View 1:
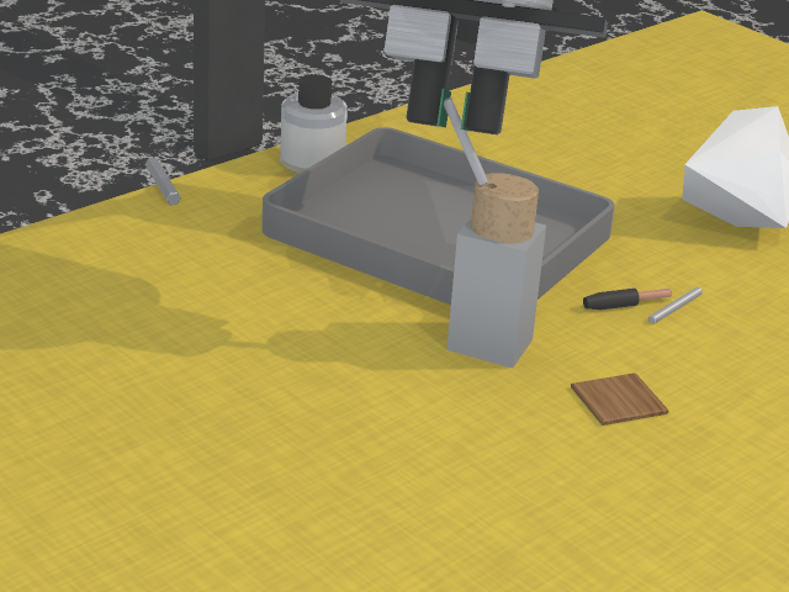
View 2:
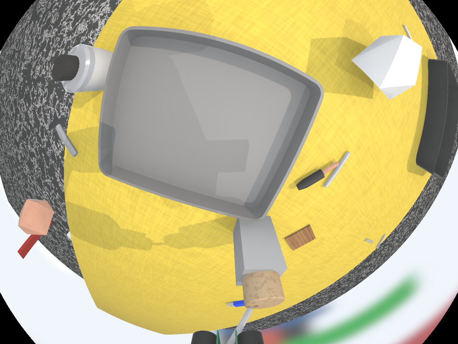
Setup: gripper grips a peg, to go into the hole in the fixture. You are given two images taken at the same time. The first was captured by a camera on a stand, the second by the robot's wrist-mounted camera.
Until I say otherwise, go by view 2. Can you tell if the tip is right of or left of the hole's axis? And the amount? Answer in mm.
left, 3.1 mm

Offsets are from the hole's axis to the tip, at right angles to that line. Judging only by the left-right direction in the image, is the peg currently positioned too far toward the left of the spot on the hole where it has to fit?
Yes

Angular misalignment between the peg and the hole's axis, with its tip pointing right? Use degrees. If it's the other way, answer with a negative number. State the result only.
28

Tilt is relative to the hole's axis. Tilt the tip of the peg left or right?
Left

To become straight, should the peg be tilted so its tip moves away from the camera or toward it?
It should be tilted so its tip moves toward the camera.

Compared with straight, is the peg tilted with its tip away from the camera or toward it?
It's tilted with its tip away from the camera.

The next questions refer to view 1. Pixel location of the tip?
(483, 183)

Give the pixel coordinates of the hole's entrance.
(491, 185)

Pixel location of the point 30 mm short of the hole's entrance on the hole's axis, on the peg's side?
(497, 119)

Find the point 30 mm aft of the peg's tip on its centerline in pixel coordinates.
(455, 118)

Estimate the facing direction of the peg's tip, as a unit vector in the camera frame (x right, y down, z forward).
[0.41, 0.85, 0.33]

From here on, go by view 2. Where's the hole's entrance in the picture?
(255, 306)

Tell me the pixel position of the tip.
(250, 308)

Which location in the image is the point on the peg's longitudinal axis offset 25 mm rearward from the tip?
(232, 339)

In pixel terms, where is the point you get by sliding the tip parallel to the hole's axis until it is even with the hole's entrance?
(250, 307)

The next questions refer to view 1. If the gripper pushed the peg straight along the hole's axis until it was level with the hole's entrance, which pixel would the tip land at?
(483, 185)

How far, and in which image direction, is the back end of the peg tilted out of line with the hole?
28° to the left

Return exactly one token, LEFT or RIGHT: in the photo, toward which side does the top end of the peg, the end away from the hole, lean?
LEFT
